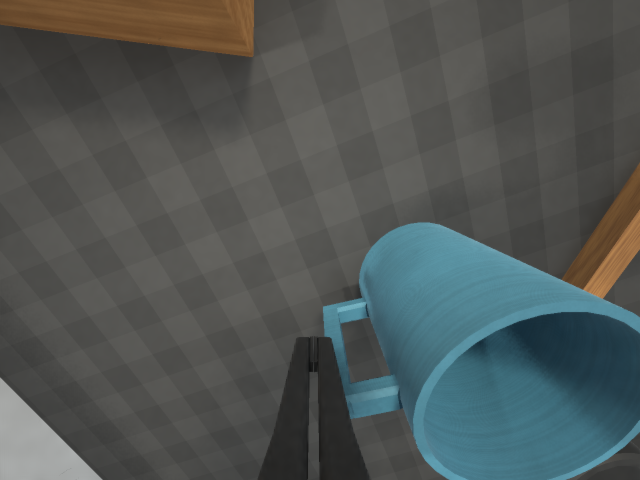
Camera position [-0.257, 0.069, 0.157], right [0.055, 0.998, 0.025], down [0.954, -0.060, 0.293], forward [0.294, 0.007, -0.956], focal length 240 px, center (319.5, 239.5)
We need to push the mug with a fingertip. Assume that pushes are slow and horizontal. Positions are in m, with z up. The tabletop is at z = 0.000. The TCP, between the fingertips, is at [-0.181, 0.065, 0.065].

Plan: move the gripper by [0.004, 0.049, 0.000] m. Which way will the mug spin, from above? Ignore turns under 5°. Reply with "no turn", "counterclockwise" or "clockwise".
no turn
